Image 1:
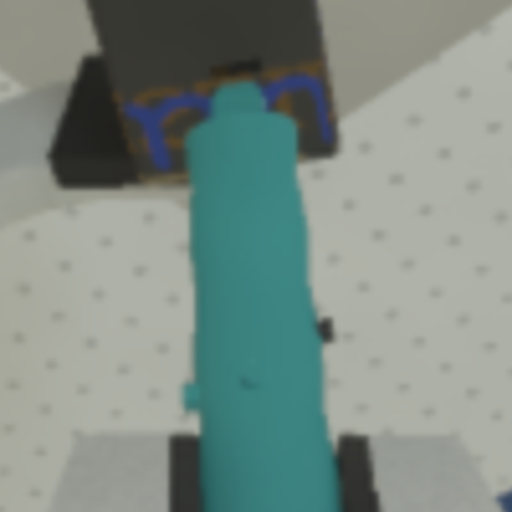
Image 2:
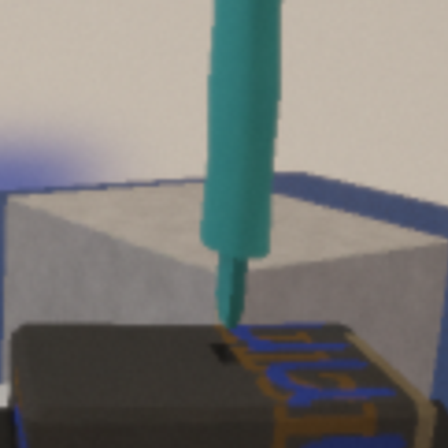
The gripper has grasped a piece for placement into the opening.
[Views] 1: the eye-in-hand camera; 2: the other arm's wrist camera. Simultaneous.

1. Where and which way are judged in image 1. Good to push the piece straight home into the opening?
Yes. It's lined up and straight, so guide it straight in.
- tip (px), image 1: x=236, y=86
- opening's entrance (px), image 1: x=235, y=69
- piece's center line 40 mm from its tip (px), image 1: x=261, y=410
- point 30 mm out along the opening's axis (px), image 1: x=254, y=288
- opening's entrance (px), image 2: x=224, y=352
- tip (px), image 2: x=227, y=323
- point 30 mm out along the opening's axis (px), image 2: x=246, y=8
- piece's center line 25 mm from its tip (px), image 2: x=245, y=35
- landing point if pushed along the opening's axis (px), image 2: x=224, y=353
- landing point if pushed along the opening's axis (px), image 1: x=235, y=69
